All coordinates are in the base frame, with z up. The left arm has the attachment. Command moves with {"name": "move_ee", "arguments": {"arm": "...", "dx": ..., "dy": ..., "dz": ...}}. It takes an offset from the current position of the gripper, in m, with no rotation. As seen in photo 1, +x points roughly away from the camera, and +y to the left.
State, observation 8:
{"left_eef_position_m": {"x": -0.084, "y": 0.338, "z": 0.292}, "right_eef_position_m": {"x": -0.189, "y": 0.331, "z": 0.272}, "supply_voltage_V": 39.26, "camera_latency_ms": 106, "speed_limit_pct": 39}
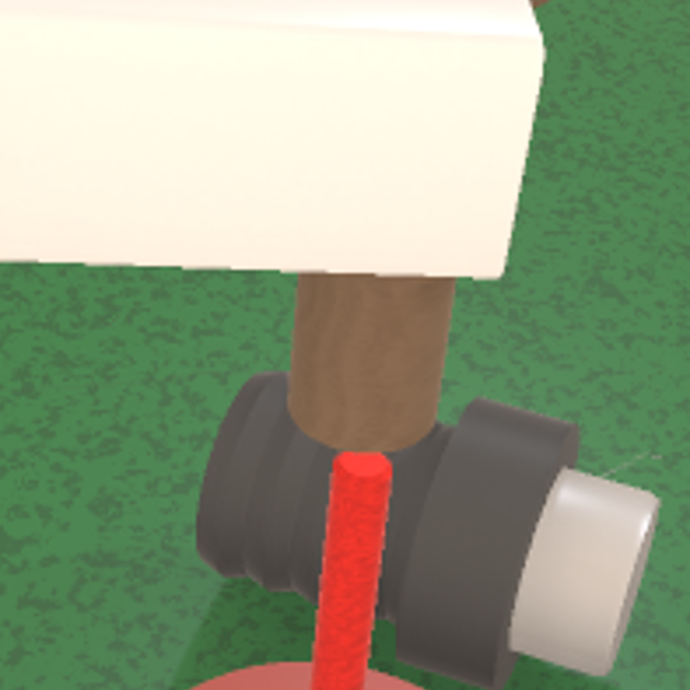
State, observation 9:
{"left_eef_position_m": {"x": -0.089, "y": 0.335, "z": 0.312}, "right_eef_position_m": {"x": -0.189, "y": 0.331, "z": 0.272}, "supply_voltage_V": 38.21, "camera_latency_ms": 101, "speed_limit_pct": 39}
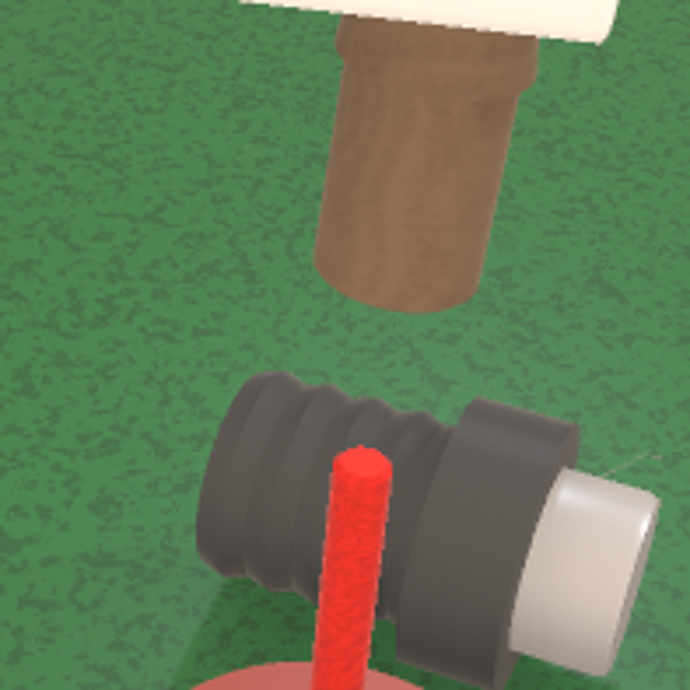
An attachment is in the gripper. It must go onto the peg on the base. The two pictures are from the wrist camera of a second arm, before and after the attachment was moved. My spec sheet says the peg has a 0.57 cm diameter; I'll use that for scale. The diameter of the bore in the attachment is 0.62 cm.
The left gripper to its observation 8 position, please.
{"name": "move_ee", "arguments": {"arm": "left", "dx": 0.005, "dy": 0.003, "dz": -0.020}}
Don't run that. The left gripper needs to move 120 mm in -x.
{"name": "move_ee", "arguments": {"arm": "left", "dx": -0.120, "dy": 0.000, "dz": 0.000}}
